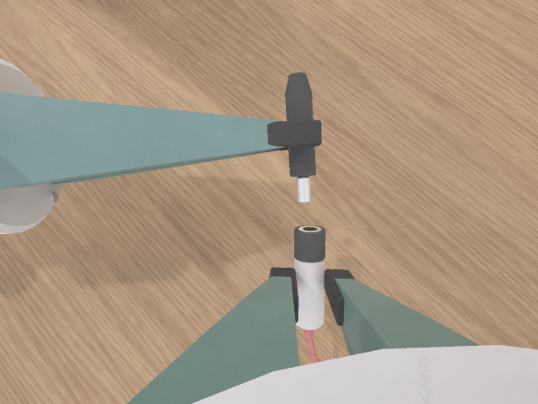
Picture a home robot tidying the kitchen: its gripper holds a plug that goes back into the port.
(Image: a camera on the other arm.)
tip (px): [304, 203]
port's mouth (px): [309, 229]
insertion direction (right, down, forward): [0.01, 0.98, 0.19]
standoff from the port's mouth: 10.9 mm
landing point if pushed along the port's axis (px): [304, 229]
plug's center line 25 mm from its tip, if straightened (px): [305, 139]
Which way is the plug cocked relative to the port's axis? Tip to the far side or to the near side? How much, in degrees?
5 degrees to the near side
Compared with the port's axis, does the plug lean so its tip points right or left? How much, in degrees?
4 degrees right
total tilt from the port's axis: 6 degrees
